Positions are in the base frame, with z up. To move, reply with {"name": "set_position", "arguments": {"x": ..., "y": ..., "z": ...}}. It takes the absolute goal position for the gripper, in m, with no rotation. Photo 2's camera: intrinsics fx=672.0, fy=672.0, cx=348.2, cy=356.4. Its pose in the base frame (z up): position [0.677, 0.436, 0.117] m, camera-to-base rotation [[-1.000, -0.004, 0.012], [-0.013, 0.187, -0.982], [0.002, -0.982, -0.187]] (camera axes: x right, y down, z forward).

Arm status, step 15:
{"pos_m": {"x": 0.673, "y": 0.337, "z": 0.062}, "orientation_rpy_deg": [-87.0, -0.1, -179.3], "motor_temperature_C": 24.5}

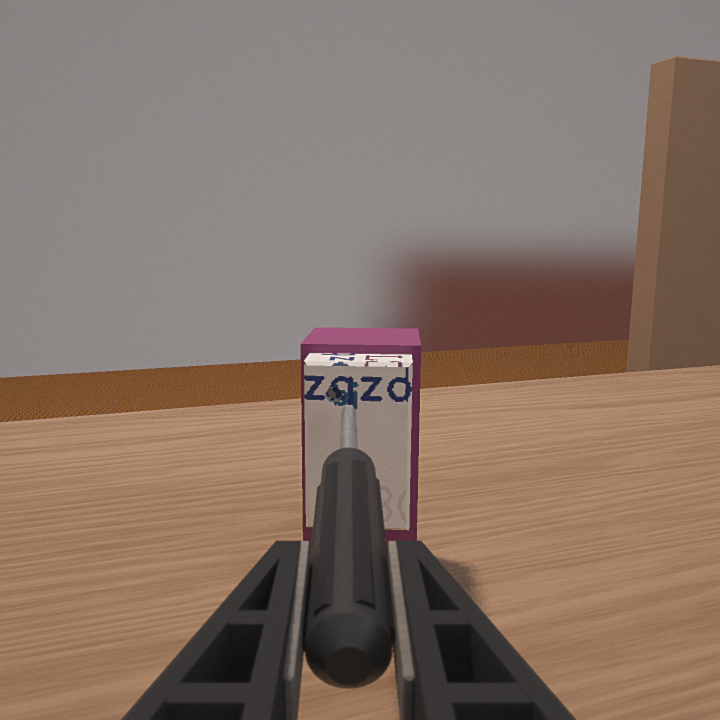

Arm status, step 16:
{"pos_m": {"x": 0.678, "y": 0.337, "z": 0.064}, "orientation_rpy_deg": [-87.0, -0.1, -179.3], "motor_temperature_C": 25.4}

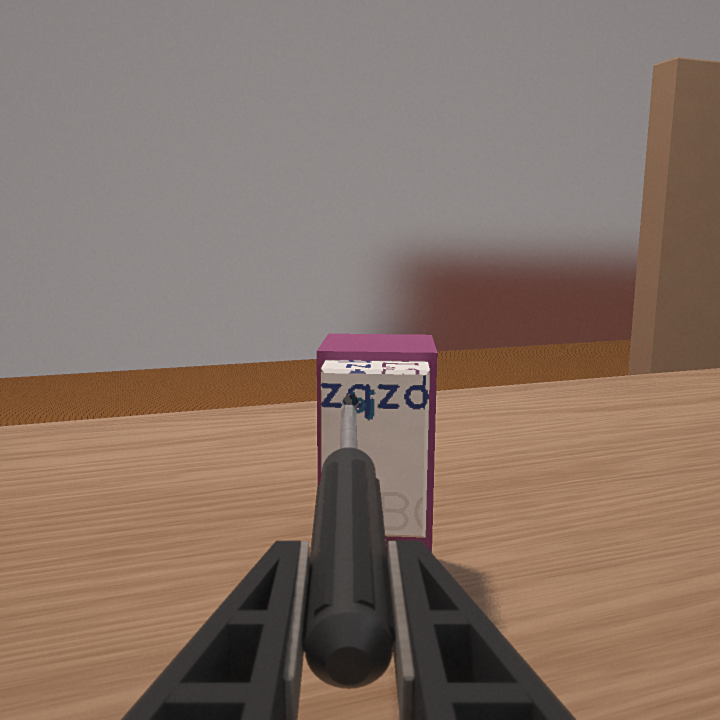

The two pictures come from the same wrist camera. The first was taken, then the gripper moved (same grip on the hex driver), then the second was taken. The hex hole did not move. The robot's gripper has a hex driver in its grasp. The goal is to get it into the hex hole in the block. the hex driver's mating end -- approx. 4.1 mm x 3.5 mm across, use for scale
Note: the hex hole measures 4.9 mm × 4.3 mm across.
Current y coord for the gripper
0.337 m

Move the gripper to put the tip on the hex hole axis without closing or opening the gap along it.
{"name": "set_position", "arguments": {"x": 0.678, "y": 0.337, "z": 0.065}}
